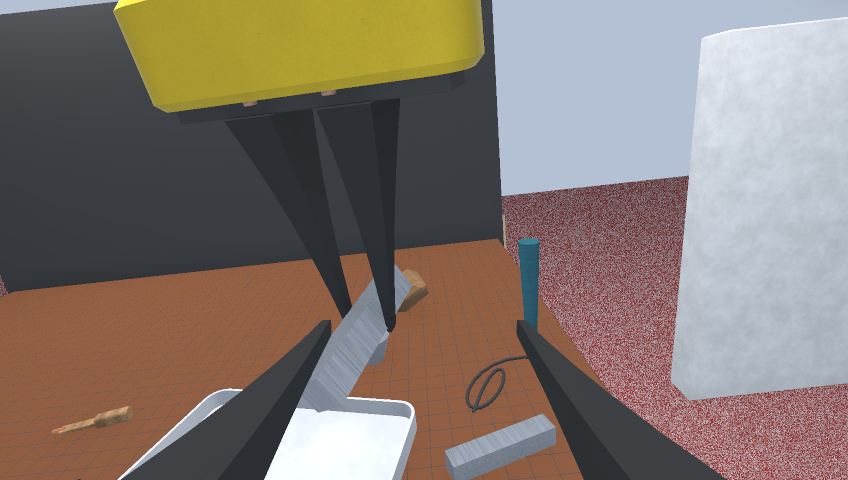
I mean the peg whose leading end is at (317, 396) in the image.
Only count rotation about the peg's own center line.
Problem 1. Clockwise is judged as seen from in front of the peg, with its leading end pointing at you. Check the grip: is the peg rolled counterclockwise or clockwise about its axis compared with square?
Counterclockwise

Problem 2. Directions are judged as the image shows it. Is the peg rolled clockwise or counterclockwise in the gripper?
Counterclockwise

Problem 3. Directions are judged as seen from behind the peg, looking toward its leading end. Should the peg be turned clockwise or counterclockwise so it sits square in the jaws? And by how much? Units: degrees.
28° counterclockwise

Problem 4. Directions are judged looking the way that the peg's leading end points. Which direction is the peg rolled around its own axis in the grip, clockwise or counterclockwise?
Clockwise
